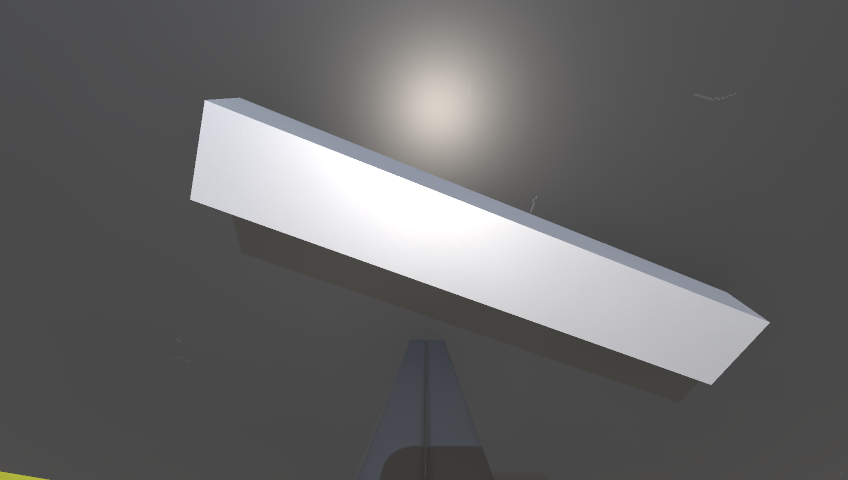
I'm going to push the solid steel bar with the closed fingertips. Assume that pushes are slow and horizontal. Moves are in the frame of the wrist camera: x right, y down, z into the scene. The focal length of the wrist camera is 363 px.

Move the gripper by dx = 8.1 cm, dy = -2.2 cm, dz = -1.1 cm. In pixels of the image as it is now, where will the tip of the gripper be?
(637, 306)

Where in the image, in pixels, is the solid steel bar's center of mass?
(492, 251)

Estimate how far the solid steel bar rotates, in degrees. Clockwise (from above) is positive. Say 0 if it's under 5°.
-13
